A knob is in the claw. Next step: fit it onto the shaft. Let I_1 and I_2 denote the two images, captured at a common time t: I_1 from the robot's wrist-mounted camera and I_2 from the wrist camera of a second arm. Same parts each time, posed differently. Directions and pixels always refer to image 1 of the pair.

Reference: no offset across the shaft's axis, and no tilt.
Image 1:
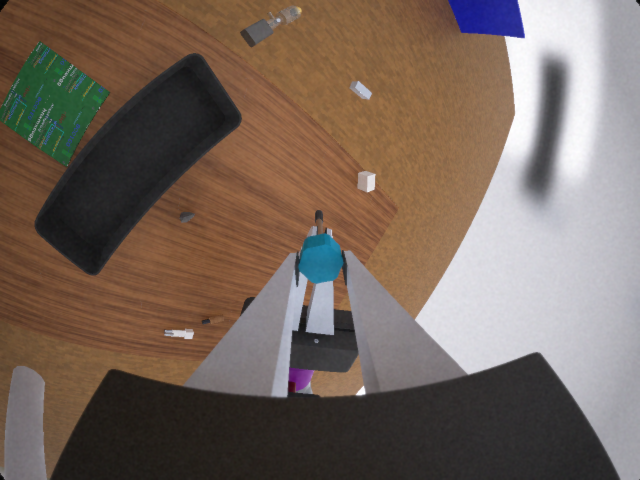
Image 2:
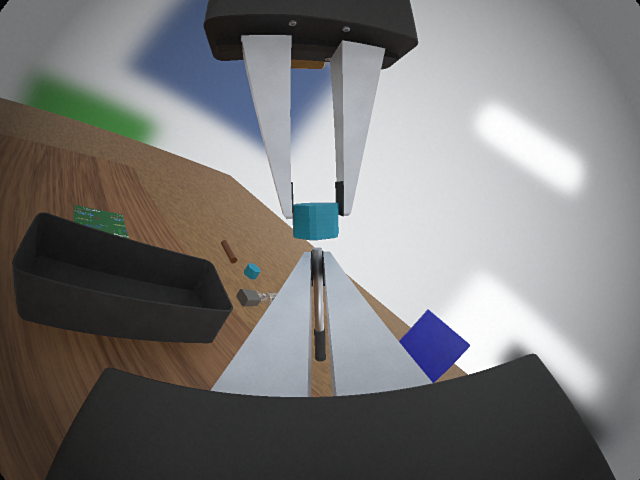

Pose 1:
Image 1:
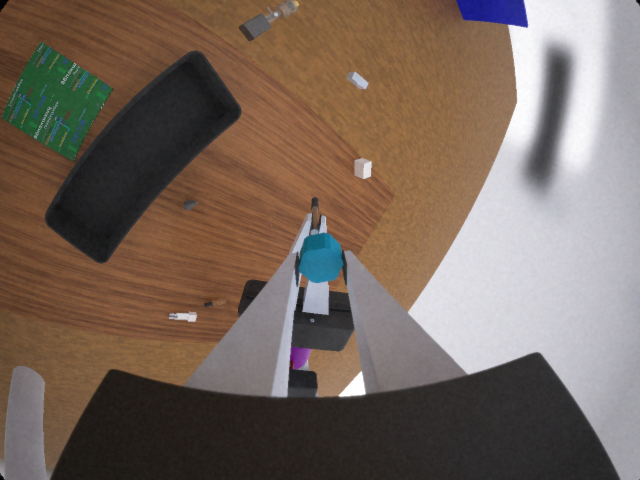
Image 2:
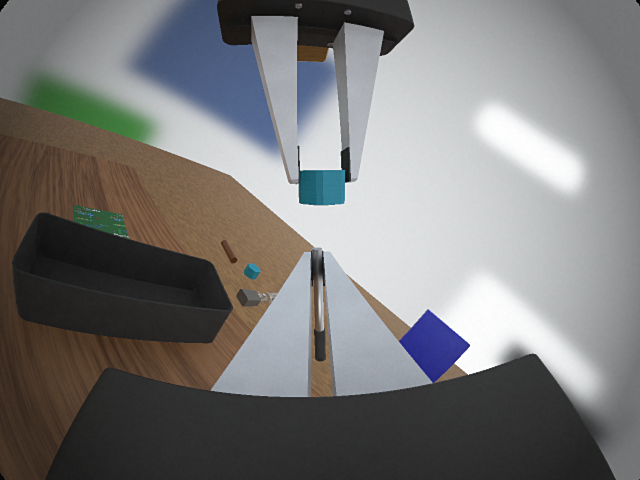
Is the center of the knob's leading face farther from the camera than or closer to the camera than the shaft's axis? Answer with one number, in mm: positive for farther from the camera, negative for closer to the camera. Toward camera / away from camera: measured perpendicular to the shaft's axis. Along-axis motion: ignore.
+0.2

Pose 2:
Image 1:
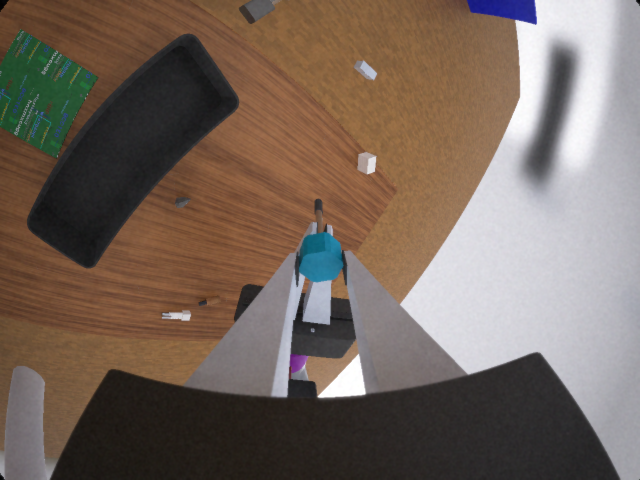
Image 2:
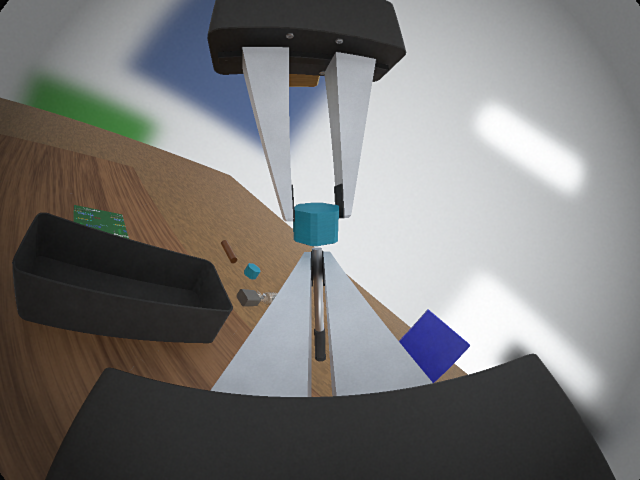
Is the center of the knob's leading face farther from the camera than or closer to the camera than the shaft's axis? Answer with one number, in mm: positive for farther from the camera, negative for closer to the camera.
-1.6

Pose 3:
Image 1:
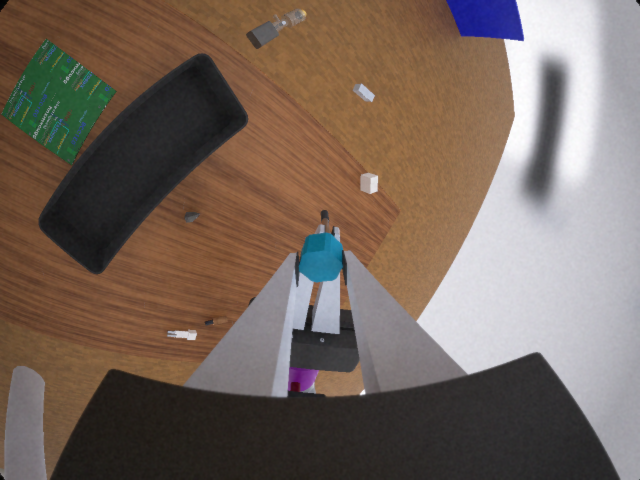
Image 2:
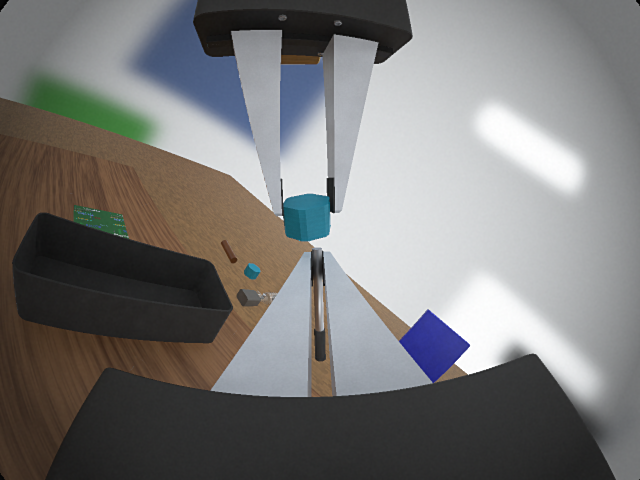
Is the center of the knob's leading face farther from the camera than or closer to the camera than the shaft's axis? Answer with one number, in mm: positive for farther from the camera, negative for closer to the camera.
-2.5

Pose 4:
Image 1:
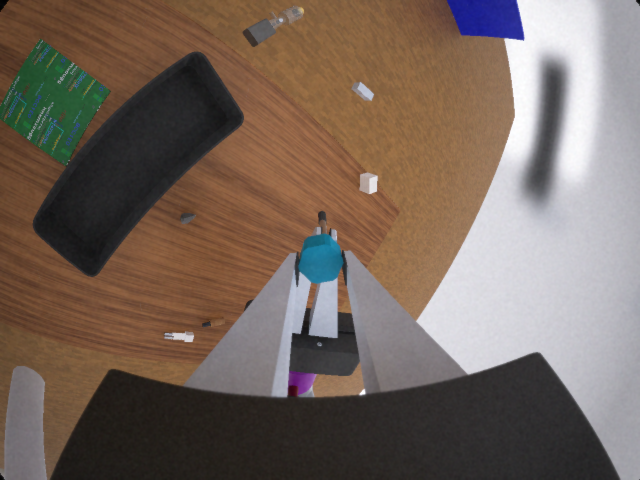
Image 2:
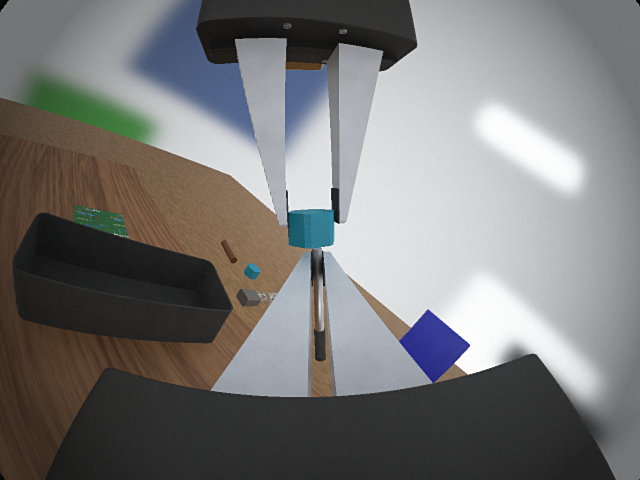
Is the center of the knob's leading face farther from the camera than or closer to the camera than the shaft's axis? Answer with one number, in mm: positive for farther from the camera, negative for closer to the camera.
+1.1
